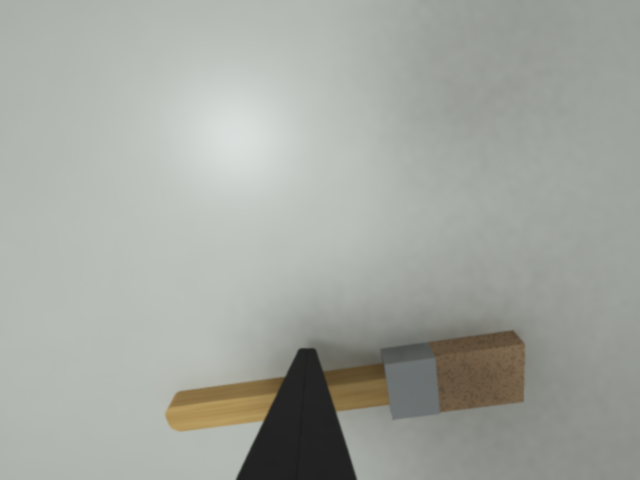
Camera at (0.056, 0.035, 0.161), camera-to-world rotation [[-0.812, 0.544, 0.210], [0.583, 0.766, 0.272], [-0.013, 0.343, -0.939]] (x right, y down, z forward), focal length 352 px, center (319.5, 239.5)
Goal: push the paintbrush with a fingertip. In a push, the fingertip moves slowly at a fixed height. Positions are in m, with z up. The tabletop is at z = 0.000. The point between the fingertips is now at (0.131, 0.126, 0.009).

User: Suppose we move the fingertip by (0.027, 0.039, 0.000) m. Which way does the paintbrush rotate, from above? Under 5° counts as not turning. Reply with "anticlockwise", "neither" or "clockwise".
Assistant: anticlockwise
